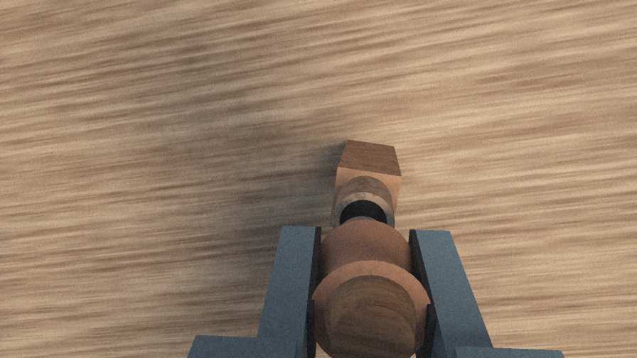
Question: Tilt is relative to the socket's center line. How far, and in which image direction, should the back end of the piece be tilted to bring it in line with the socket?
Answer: 4° to the left
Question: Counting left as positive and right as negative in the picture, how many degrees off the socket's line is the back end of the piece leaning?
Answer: -4°
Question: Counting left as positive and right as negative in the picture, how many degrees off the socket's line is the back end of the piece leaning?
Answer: -4°
